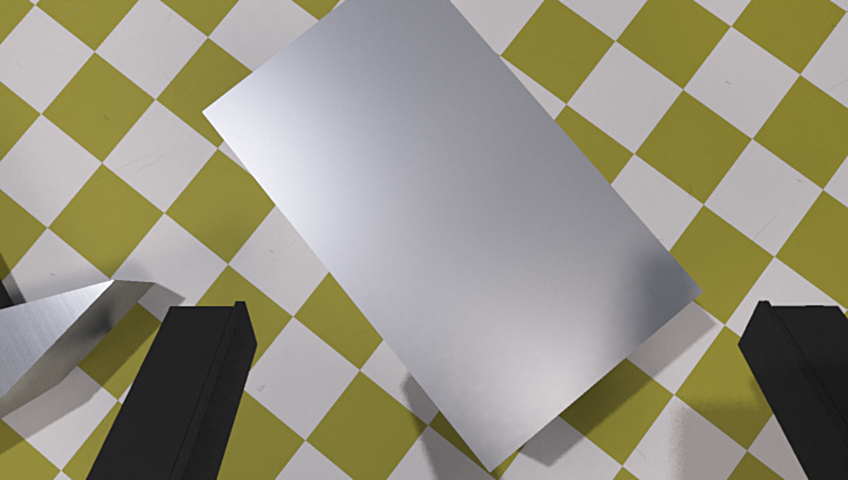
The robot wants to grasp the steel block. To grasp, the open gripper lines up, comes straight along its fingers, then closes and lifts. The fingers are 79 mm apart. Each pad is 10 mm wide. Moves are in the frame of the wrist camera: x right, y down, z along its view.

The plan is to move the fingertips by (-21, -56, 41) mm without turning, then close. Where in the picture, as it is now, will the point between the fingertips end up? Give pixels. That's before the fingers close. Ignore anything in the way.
(381, 54)

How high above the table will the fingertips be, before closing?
36 mm

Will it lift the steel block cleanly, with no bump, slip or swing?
No
